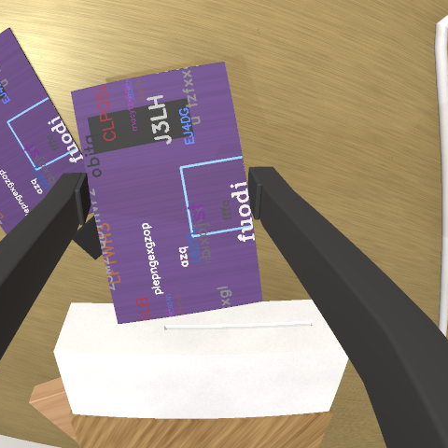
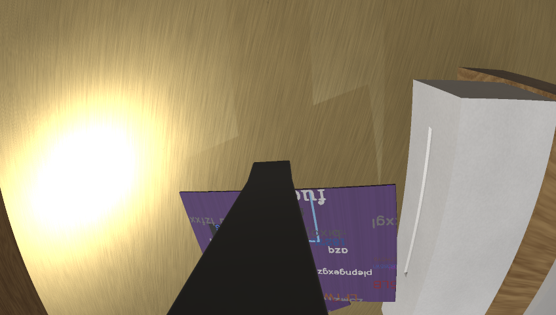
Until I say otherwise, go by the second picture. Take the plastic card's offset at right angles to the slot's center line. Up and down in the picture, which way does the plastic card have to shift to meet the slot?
Up
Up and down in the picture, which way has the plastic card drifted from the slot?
Down
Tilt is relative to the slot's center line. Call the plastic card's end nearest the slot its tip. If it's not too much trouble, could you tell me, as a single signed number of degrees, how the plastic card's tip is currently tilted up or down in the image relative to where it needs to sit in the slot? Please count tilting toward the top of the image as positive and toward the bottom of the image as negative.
-5°
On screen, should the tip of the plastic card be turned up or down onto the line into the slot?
up
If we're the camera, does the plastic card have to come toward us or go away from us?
toward us
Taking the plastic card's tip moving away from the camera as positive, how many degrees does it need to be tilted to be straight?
19°
